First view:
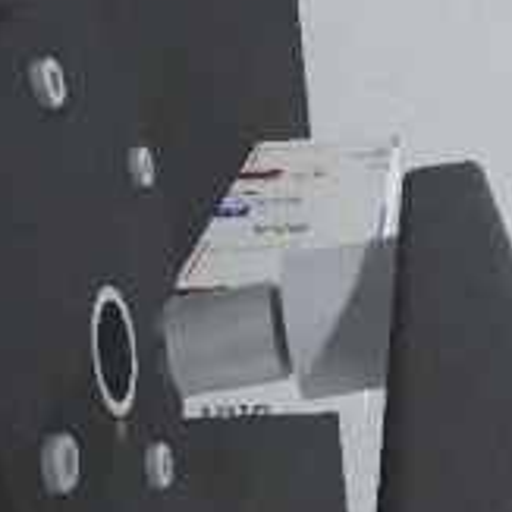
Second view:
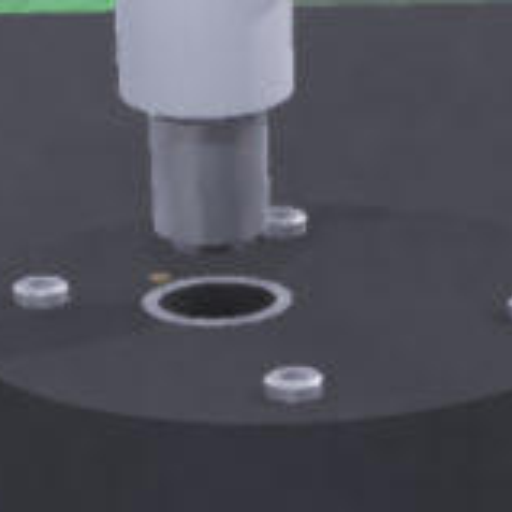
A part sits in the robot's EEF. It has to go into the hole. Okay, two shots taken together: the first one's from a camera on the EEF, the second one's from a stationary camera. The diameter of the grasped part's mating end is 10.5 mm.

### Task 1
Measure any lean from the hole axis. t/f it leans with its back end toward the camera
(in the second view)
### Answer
true

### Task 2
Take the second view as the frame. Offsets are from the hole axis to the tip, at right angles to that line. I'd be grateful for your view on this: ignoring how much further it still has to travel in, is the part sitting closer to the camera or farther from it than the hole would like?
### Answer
farther

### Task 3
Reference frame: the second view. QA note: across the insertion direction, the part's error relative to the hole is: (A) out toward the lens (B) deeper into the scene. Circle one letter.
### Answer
B
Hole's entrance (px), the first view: (114, 350)
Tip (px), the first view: (164, 349)
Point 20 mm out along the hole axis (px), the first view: (300, 325)
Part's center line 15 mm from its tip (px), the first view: (304, 325)
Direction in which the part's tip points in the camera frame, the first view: [-0.98, 0.17, 0.04]
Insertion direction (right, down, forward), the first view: [-0.99, 0.14, 0.07]
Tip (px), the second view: (212, 240)
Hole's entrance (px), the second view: (217, 300)
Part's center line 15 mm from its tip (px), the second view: (206, 78)
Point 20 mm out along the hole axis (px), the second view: (207, 82)
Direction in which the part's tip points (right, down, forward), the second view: [0.01, 0.83, 0.55]
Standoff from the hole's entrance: 5.4 mm
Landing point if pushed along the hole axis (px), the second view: (215, 298)
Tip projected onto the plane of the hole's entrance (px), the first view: (114, 356)

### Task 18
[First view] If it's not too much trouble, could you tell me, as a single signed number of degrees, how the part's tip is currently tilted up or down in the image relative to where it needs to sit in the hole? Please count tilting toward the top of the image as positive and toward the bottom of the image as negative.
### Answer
-2°

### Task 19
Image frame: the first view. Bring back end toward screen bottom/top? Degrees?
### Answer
Toward screen bottom, 2°
